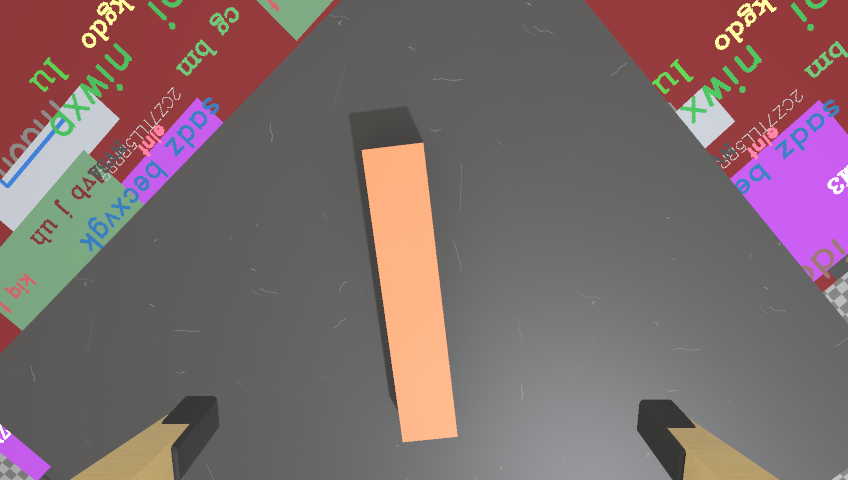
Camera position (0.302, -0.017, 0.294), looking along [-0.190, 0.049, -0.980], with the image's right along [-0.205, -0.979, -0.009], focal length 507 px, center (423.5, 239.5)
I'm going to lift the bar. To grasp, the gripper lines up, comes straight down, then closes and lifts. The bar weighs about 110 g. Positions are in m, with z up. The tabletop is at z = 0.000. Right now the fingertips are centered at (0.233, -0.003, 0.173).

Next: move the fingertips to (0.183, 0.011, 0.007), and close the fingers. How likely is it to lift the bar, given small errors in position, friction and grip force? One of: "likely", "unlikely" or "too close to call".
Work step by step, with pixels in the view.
Open fingertips: (333, 344) and (514, 346)
Their height above the table: 0.007 m
Way in: clear.
The fingers overlap it by 0.014 m from their tips.
Width at the pads: 0.033 m
Once gripped, the pads press on it about 10° from head-on.
Weight: about 110 g
Center of mass: (412, 295), 0.033 m horizontally from the middle of where it's gripped
The pads can hold that.
Answer: likely

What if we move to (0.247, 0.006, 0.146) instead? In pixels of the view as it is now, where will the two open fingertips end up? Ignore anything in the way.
(213, 330) and (566, 332)
